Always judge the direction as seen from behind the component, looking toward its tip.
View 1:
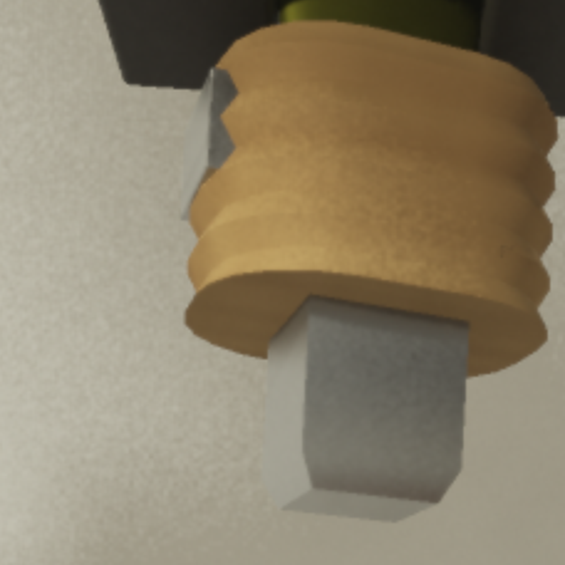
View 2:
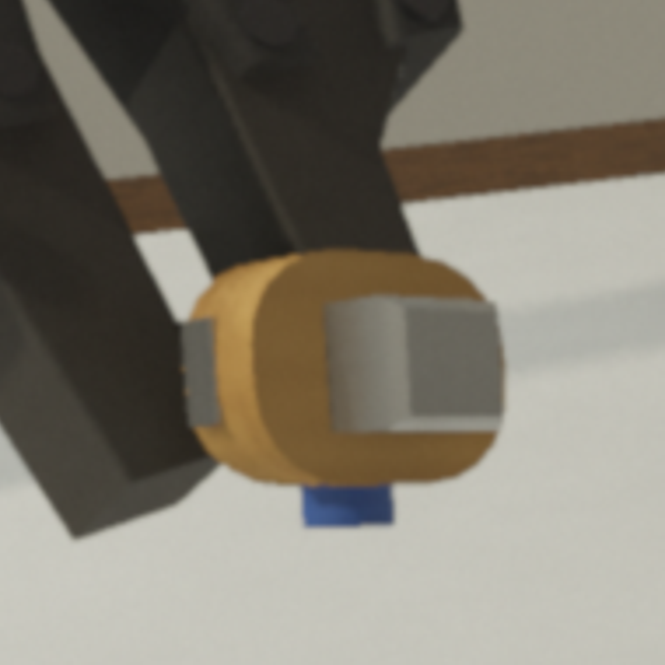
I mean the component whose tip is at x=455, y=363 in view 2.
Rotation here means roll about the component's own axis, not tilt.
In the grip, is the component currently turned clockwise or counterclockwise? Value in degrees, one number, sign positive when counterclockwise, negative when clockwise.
17
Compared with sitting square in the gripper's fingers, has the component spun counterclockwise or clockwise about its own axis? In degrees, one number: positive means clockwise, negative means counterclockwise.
-17
